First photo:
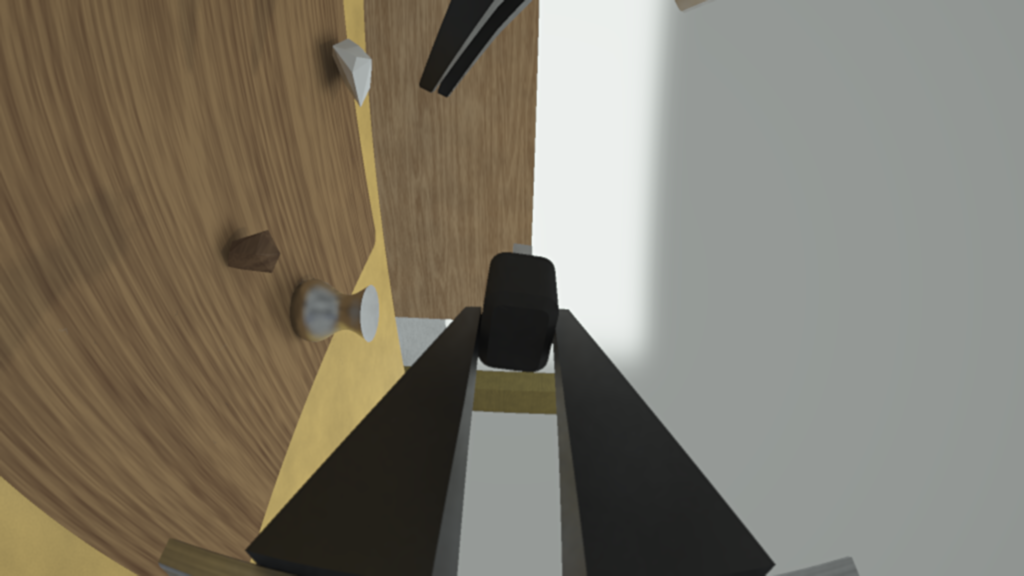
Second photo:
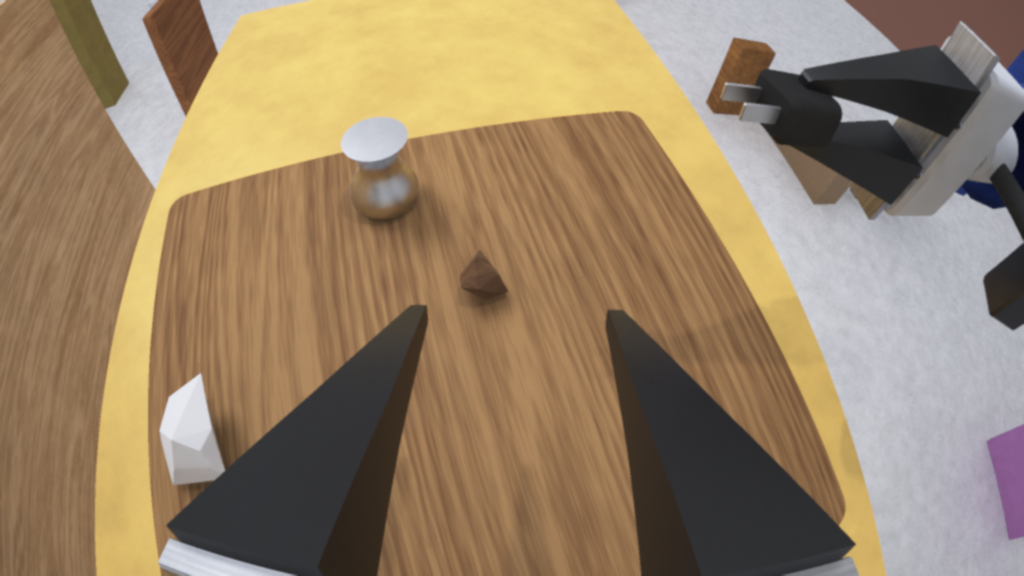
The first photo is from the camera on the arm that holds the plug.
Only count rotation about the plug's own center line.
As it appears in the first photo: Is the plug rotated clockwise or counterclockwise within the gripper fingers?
Clockwise
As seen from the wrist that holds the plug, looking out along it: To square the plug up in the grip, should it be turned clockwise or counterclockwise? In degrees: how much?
6.6° counterclockwise
